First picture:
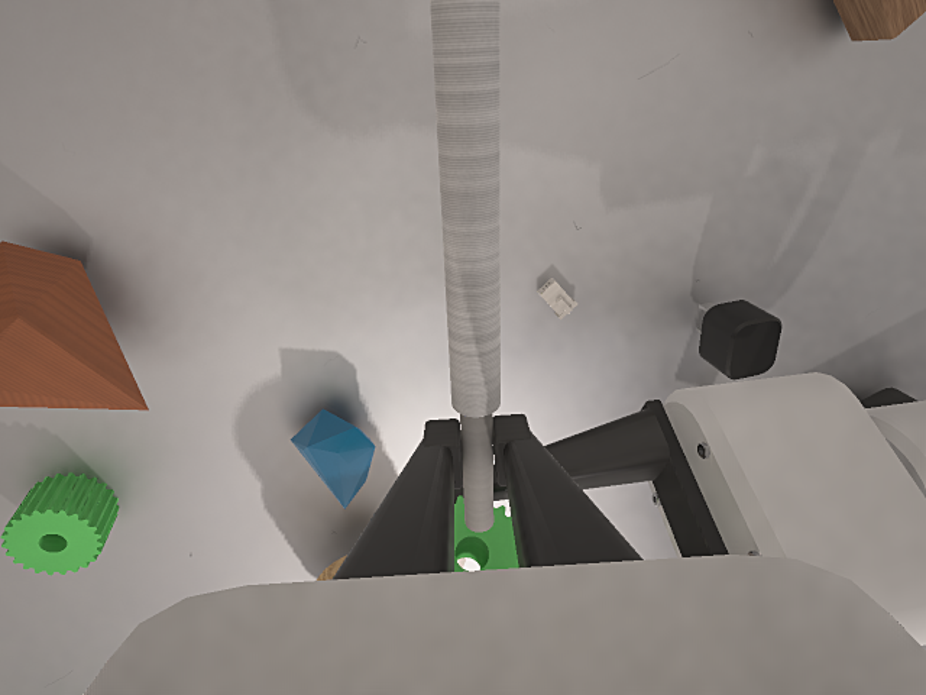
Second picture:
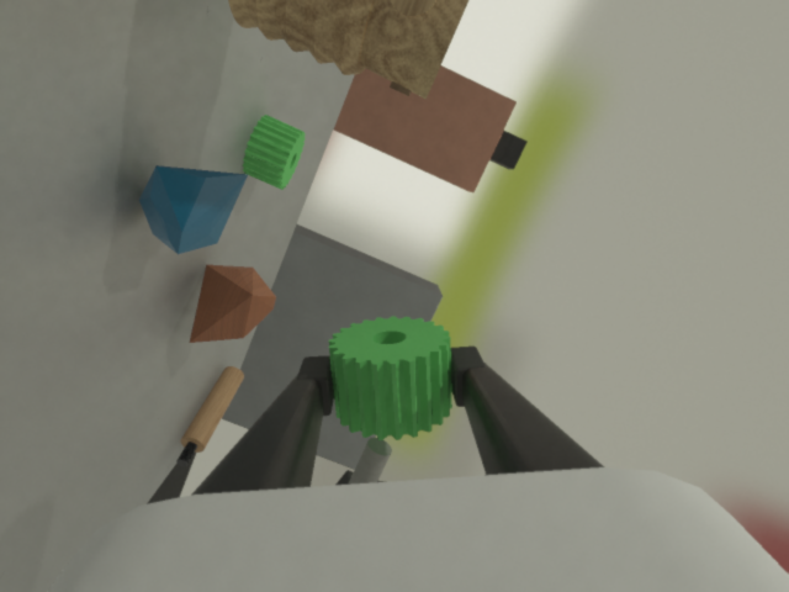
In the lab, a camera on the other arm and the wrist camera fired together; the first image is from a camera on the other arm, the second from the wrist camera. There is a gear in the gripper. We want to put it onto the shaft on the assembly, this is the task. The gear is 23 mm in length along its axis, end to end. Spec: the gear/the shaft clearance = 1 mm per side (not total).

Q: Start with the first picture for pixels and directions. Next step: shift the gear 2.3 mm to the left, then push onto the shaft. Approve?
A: No. That move goes the wrong way. Swing the gear's tail end 6 degrees to the right and 25 degrees toward the viewer, pivoting on its leading end. Shift the gear 2.3 mm to the right. Then push it straight on.
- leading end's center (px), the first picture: (472, 553)
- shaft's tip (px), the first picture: (479, 521)
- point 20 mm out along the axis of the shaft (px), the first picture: (480, 569)
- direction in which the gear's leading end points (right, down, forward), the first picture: [0.06, -0.59, -0.81]
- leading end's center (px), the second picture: (393, 406)
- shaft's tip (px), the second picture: (379, 446)
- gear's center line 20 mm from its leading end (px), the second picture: (389, 346)
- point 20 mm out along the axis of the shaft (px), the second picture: (404, 393)
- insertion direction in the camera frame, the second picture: [-0.38, 0.88, 0.29]
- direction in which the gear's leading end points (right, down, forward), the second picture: [0.06, 0.95, 0.30]
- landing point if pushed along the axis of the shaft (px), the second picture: (377, 441)
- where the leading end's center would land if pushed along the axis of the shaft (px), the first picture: (470, 520)
